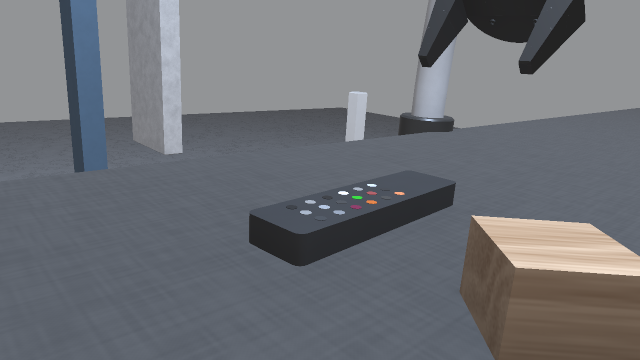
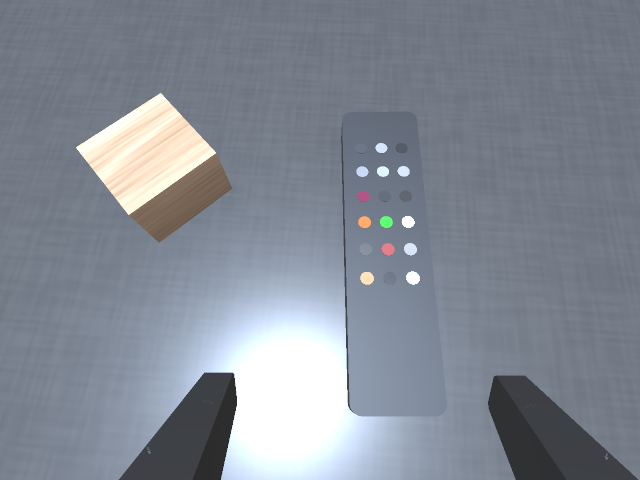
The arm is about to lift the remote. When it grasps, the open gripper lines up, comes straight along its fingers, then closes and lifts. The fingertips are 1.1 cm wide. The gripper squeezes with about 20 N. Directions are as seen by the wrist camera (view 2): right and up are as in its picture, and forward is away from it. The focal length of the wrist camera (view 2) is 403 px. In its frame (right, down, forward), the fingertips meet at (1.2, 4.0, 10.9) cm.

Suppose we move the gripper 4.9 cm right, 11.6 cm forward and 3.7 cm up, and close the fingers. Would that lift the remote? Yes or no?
No

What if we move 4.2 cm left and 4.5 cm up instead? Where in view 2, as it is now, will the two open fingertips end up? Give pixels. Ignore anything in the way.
(80, 222) and (334, 223)

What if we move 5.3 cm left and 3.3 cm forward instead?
(105, 353) and (300, 355)

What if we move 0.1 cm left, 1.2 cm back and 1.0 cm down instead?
(221, 447) and (507, 451)

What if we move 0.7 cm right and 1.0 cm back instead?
(256, 401) and (536, 404)

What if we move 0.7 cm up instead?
(235, 361) and (490, 364)

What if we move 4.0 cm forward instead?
(257, 347) and (443, 349)

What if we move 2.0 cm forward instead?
(248, 364) and (464, 366)
